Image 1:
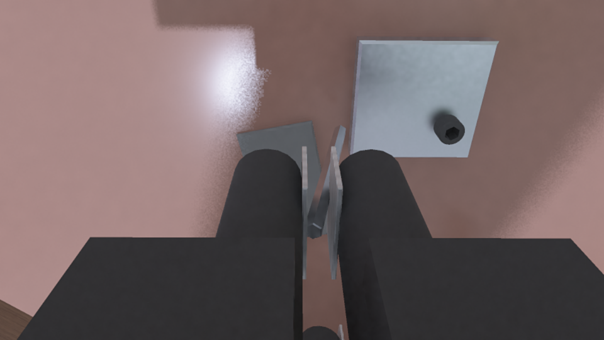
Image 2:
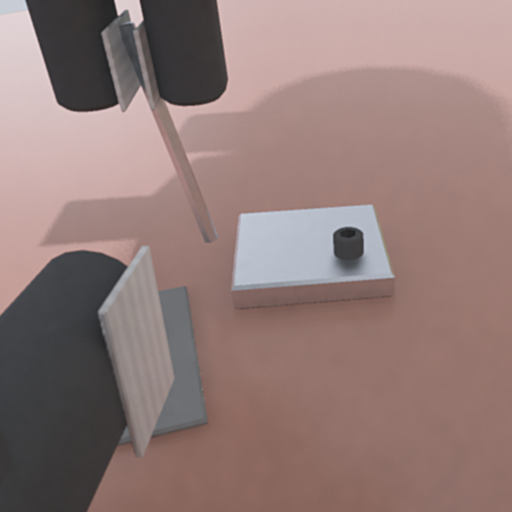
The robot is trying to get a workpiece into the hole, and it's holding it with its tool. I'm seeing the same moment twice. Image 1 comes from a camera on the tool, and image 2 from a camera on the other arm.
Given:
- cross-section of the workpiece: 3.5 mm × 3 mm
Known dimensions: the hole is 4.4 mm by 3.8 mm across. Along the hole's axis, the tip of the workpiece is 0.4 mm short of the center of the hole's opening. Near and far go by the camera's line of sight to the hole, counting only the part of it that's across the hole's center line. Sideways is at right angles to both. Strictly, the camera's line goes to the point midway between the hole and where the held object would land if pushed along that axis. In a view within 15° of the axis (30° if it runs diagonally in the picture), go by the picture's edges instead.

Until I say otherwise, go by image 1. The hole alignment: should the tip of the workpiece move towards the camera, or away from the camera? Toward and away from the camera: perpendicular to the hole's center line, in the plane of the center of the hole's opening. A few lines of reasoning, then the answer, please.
Image 1: tip at [340, 130], hole at [452, 133]
Image 2: tip at [211, 239], hole at [348, 233]
Let g be the gap along the axis, d the offset away from image 1's camera, and s the offset to the right in image 1
s ≈ -27.0 mm
In image 1 it looks -19.0 mm out along the axis: 0.54 g + 0.82 d + 0.18 s = -19.0
In image 2 it looks -0.4 mm out along the axis: 0.86 g - 0.41 d + 0.29 s = -0.4
Solving: g = 0.3 mm, d = -17.5 mm
=> away
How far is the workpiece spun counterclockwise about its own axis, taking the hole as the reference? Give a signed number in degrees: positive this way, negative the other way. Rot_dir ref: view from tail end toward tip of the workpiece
0
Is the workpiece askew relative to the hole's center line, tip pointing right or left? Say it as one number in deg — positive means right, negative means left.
8
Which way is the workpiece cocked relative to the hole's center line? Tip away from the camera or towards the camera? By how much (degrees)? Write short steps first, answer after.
Tip at [340, 130]
30 mm back along its center line: [326, 180]
If it were straight, that would be at [352, 189]
The difference has a component of 17.9 px towards the camera
At about 4.0 px/mm, that's 17.9 / 4.0 = 4.5 mm
Its tail end leans asin(4.5 / 30) = 9° that way, so its tip points away from the camera
=> away, 9°
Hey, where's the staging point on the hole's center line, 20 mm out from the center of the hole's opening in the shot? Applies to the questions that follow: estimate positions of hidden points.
[480, 169]
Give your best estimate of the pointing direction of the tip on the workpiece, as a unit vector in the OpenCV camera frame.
[0.18, -0.45, 0.88]
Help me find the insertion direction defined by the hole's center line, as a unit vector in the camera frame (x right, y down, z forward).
[0.00, -0.51, 0.86]
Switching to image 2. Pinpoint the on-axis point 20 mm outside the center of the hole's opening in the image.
[345, 154]
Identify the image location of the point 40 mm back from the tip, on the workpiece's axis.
[143, 68]
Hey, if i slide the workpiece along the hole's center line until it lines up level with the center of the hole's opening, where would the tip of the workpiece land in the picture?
[212, 241]
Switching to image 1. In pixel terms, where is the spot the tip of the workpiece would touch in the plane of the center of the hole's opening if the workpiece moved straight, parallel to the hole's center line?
[340, 129]
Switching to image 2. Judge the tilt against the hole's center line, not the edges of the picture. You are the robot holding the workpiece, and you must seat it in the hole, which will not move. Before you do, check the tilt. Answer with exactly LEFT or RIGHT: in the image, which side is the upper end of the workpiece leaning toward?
LEFT
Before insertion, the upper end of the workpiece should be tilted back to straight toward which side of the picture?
Right
